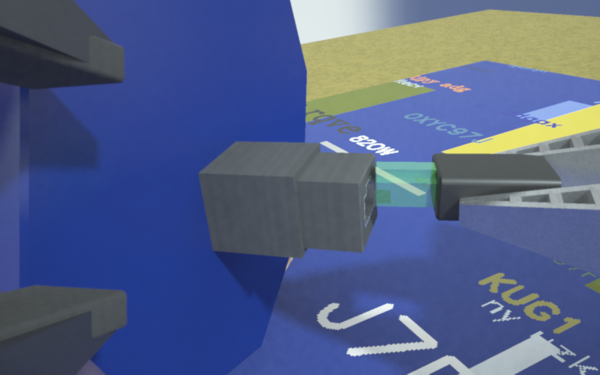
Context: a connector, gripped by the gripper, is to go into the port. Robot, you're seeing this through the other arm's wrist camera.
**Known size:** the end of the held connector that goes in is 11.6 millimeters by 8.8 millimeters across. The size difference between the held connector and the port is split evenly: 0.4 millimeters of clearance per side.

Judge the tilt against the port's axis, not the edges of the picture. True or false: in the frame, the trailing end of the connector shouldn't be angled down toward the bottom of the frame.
False
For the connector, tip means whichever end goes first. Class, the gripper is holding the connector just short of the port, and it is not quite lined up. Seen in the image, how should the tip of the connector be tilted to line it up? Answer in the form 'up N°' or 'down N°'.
up 2°
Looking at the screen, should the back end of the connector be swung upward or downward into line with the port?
downward
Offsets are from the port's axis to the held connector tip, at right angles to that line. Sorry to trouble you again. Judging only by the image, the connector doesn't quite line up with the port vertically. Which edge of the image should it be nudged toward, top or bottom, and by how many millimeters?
Bottom, 4 mm
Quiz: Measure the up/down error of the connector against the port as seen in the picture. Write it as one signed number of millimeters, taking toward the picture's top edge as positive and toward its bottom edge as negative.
+4 mm
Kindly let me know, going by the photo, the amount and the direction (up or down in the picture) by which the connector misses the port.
Up, 4 mm
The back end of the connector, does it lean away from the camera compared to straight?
Yes
